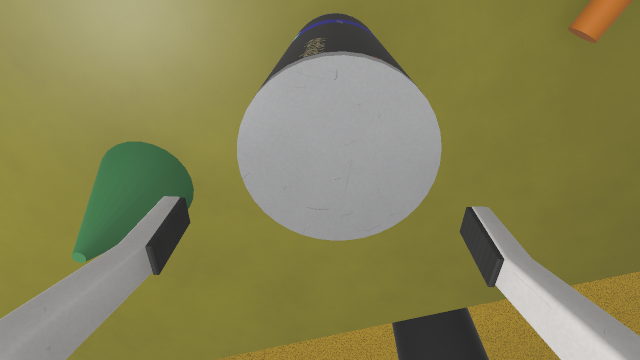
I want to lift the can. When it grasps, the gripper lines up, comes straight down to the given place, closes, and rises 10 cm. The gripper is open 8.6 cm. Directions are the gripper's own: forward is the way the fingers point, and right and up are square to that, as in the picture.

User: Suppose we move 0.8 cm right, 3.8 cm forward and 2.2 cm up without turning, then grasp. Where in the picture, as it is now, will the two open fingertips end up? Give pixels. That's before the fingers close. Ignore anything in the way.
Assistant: (235, 107) and (463, 113)

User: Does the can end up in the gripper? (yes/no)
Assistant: yes
